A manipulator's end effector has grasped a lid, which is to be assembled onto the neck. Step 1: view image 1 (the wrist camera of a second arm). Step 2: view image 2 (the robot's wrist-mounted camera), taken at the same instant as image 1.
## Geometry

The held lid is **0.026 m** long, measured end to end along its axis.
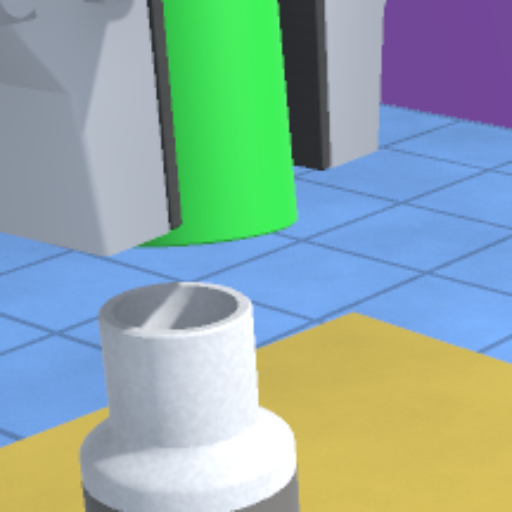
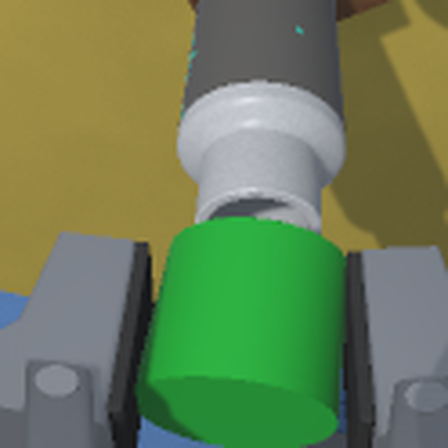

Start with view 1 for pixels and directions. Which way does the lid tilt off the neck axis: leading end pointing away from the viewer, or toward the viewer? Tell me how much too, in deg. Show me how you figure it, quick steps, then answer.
If it were straight, the lid would be seen about 72° from end-on
It's seen about 81° from end-on
Its tail end leans 81 - 72 = 9° away from the viewer, so its leading end points toward the viewer
Answer: toward, 9°
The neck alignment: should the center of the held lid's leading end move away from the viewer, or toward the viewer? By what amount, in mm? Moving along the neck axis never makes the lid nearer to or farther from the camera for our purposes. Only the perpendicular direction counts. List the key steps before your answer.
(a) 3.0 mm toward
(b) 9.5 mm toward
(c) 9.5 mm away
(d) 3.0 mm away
View 1: leading end at (193, 228), neck at (175, 307)
View 2: leading end at (258, 262), neck at (258, 229)
Let g be the gap along the axis, d the offset away from view 1's camera, and s the offset to the right in view 1
s ≈ 2.9 mm
In view 1 it looks 8.7 mm out along the axis: 0.94 g + 0.35 d = 8.7
In view 2 it looks 0.2 mm across the axis (right is positive): -0.73 d - 0.68 s = 0.2
Solving: g = 10.4 mm, d = -3.0 mm
Answer: d
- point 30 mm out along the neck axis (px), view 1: (151, 45)
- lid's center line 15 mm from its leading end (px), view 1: (177, 91)
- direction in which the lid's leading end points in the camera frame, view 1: [0.06, 0.93, 0.37]
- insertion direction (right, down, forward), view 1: [0.00, 0.87, 0.50]
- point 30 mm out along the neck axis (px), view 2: (253, 386)
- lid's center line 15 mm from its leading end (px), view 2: (244, 349)
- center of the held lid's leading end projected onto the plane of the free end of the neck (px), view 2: (260, 212)
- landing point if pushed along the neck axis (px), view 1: (200, 314)
